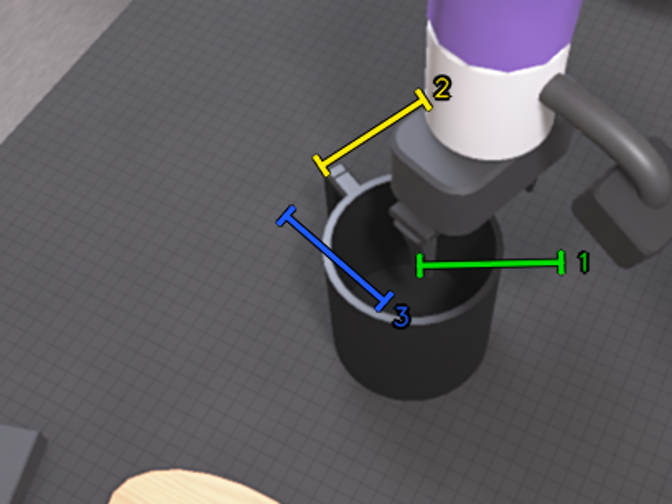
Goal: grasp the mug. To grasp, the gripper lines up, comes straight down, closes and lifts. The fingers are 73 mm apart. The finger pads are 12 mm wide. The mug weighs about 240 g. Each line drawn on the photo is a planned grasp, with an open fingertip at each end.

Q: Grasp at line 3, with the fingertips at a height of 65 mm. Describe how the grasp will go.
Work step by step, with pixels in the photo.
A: Open fingertips: (286, 215) and (384, 301)
Way in: clear.
The fingers overlap it by 23 mm from their tips.
Width at the pads: 12 mm
Once gripped, the pads press on it head-on.
Weight: about 240 g
Center of mass: (405, 289), 38 mm horizontally from the middle of where it's gripped
The pads can hold that.
Answer: It's held firmly, and lifts cleanly.
